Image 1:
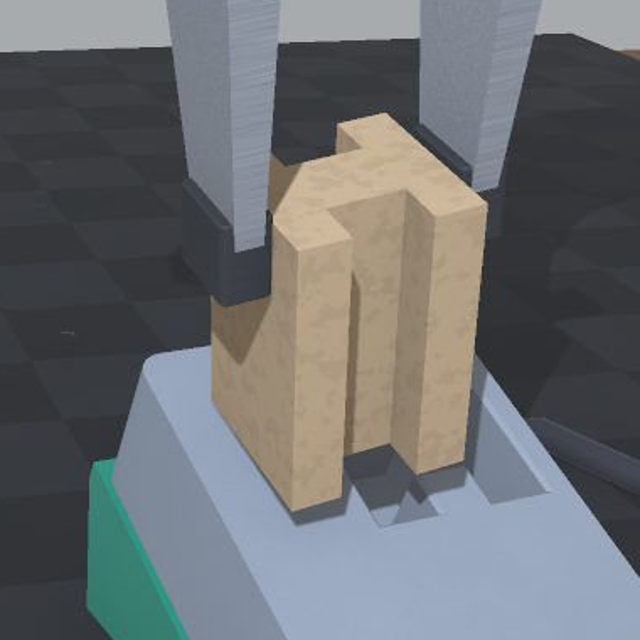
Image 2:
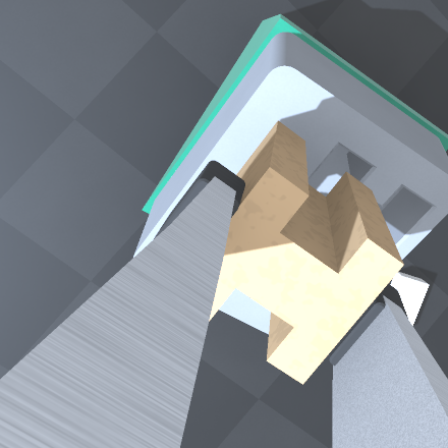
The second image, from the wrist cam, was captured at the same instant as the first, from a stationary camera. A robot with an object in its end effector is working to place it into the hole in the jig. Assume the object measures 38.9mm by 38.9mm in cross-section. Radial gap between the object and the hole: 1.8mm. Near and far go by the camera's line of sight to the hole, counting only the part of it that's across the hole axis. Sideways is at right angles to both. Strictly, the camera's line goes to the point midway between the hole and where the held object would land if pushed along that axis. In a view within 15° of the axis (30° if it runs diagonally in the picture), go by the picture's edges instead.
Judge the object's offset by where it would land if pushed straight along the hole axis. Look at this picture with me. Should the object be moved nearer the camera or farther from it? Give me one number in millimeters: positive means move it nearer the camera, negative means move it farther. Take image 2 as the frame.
-14.9 mm

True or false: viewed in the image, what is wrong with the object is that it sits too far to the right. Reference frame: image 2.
False

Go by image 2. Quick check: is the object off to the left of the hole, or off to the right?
It's off to the left.

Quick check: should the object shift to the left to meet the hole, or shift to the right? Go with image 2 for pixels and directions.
It should shift to the right.

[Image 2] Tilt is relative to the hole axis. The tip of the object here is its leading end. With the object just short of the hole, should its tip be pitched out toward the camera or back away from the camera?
Out toward the camera
